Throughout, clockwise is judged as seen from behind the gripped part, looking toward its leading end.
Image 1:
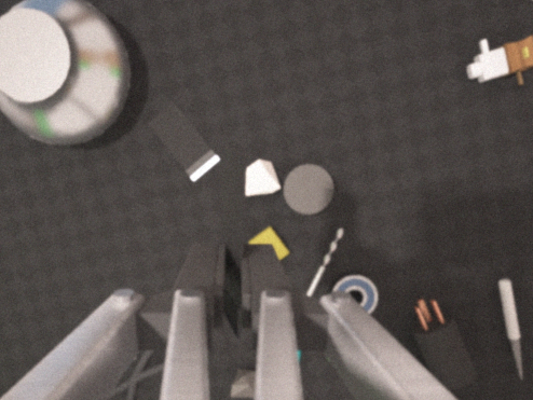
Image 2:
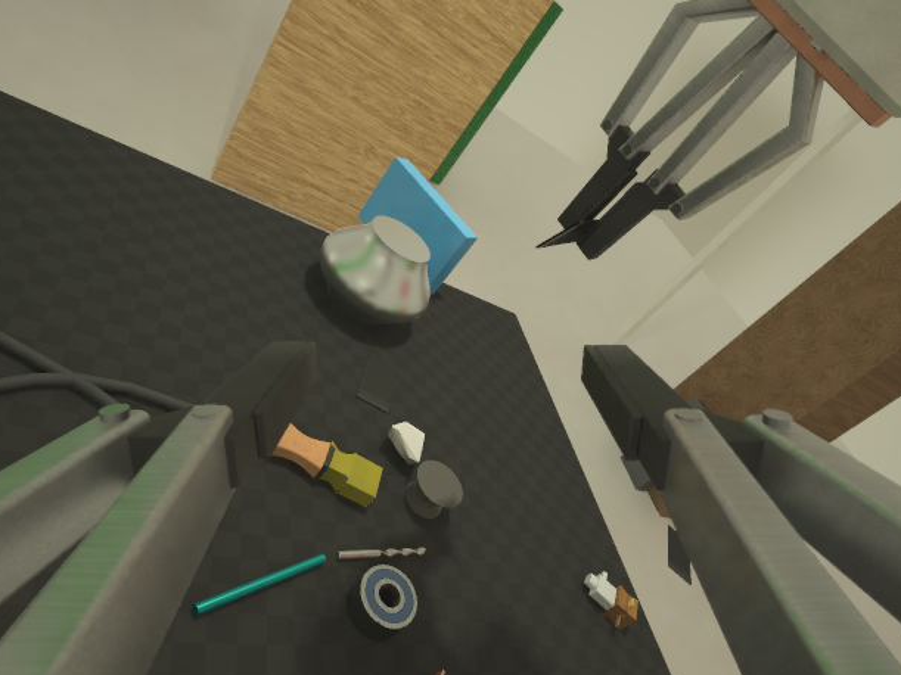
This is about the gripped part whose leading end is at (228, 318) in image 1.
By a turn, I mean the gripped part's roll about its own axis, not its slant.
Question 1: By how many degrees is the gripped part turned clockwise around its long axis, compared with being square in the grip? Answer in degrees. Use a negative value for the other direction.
-15

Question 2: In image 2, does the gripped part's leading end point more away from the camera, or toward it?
toward

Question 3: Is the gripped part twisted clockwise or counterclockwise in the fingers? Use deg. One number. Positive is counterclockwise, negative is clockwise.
15

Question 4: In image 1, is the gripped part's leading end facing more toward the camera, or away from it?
away
